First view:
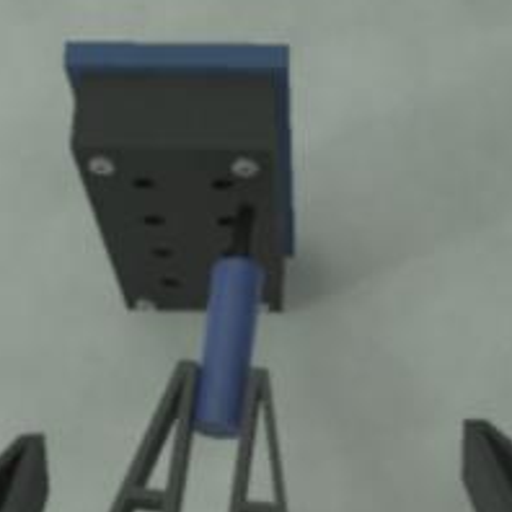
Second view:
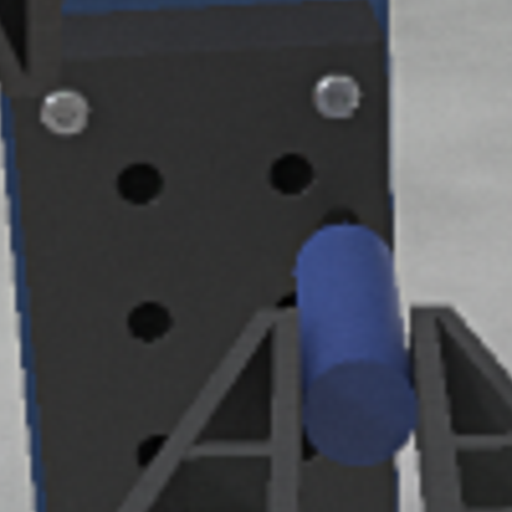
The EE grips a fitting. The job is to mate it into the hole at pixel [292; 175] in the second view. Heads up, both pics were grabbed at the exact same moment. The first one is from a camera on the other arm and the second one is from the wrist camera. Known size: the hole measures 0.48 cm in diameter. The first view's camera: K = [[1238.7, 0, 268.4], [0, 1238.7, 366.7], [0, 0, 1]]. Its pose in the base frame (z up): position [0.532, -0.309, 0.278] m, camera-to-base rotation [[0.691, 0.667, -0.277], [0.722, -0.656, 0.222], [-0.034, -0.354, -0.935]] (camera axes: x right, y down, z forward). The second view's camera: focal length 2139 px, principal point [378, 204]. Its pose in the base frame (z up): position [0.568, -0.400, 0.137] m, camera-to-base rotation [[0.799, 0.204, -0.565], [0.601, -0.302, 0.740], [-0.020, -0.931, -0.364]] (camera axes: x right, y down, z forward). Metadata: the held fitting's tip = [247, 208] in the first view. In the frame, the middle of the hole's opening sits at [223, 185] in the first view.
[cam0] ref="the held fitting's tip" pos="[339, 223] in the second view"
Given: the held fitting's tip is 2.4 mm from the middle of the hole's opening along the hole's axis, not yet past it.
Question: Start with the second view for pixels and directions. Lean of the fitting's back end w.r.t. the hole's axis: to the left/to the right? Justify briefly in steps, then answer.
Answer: Tip at [339, 223]
30 mm back along its center line: [351, 329]
If it were straight, that would be at [374, 340]
The difference has a component of 19.4 px to the left
At about 10.71 px/mm, that's 19.4 / 10.71 = 1.8 mm
Its back end leans asin(1.8 / 30) = 3° that way, so its tip points to the right
Answer: left

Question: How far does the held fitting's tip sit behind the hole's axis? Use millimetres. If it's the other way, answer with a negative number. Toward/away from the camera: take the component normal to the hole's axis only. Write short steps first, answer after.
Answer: The second view: tip at [339, 223], hole at [292, 175]
The first view: tip at [247, 208], hole at [223, 185]
Let g be the gap along the axis, d the offset away from the second view's camera, and s the offset to the right in the second view
s ≈ 3.6 mm
In the second view it looks 6.2 mm out along the axis: 0.36 g + 0.93 d - 0.02 s = 6.2
In the first view it looks 4.3 mm out along the axis: 0.88 g + 0.46 d - 0.15 s = 4.3
Solving: g = 2.5 mm, d = 5.8 mm
Answer: +5.8

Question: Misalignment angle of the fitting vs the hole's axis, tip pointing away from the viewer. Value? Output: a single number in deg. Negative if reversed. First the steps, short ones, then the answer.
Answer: If it were straight, the fitting would be seen about 22° from end-on
It's seen about 19° from end-on
Its back end leans 22 - 19 = 3° toward the viewer, so its tip points away from the viewer
Answer: +3
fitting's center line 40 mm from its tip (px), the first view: [223, 387]
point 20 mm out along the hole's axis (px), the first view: [218, 275]
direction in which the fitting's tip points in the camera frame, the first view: [0.11, -0.91, 0.39]
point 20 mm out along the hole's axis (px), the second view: [309, 245]
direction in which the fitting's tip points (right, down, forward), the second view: [-0.05, -0.32, 0.95]
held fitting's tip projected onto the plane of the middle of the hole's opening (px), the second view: [337, 214]
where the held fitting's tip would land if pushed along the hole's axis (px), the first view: [247, 197]
